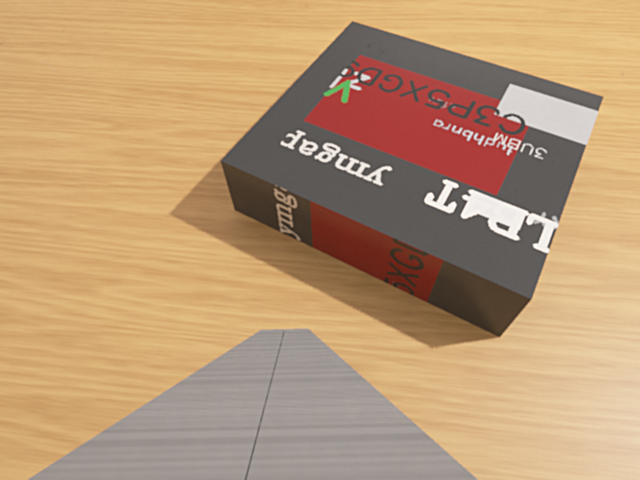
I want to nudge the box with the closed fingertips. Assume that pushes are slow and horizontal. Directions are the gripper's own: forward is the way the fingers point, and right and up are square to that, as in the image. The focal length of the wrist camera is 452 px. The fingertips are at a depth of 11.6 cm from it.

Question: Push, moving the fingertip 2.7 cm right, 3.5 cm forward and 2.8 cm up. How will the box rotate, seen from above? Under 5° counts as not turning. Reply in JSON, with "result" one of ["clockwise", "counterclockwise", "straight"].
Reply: {"result": "straight"}

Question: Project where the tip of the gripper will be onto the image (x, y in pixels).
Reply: (375, 207)
